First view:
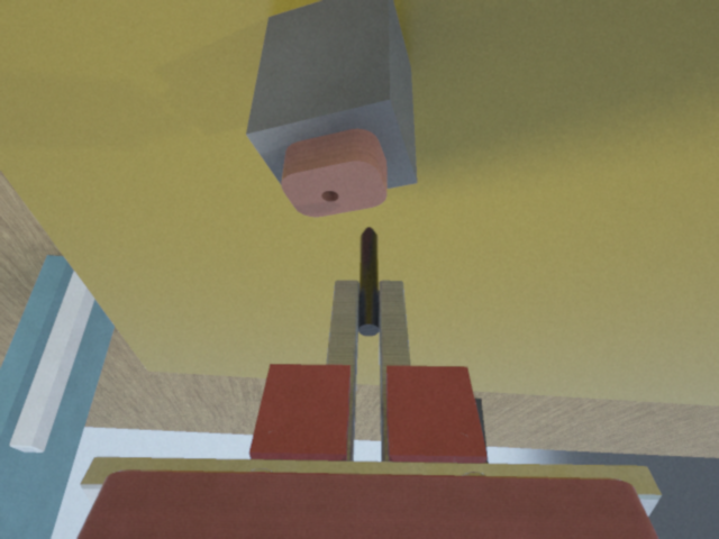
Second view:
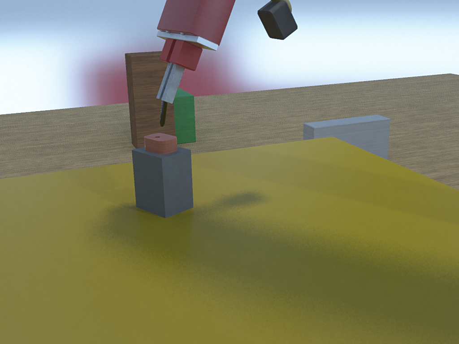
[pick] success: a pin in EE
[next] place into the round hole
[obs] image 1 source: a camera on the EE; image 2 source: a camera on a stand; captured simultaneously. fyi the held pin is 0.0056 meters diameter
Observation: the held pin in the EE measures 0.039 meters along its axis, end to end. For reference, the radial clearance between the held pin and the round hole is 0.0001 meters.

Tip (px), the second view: (161, 126)
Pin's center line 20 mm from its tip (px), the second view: (164, 106)
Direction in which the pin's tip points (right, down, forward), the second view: [-0.15, 0.96, 0.22]
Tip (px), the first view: (369, 229)
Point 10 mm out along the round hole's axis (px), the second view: (156, 127)
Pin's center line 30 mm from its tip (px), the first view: (368, 303)
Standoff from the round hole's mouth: 13.8 mm
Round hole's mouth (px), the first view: (330, 196)
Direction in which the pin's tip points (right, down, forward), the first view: [0.02, -0.75, 0.67]

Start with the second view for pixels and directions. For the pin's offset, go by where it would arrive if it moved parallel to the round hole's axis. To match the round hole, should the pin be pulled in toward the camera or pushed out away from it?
Pushed out

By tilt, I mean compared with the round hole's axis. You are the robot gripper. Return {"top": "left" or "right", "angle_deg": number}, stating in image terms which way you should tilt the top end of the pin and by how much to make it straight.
{"top": "left", "angle_deg": 10.5}

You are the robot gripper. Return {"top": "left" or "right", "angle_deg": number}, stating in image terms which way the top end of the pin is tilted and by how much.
{"top": "right", "angle_deg": 10.5}
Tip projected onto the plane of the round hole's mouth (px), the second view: (162, 139)
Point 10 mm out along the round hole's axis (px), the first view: (328, 220)
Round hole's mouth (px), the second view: (157, 137)
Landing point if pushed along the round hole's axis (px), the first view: (369, 196)

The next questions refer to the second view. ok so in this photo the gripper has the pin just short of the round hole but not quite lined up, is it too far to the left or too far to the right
too far to the right

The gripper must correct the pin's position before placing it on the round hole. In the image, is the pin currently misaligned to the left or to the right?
To the right

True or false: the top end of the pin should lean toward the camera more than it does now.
True

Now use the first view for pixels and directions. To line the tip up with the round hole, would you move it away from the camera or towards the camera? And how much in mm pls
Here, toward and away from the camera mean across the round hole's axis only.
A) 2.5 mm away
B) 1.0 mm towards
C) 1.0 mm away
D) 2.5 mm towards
C

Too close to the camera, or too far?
Too close.
